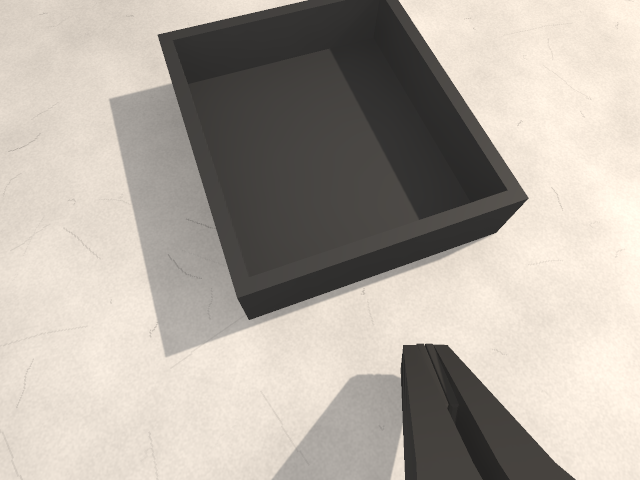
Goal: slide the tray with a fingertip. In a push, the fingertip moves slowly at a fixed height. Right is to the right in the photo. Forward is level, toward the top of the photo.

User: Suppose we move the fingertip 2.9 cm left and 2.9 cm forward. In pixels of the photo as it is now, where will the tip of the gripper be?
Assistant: (305, 244)

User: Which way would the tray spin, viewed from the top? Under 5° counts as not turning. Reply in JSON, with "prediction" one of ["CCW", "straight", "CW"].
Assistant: {"prediction": "CW"}

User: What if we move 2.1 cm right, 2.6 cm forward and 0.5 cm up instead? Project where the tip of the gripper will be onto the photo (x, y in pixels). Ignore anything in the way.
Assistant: (496, 252)

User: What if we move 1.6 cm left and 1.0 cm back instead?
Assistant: (360, 397)
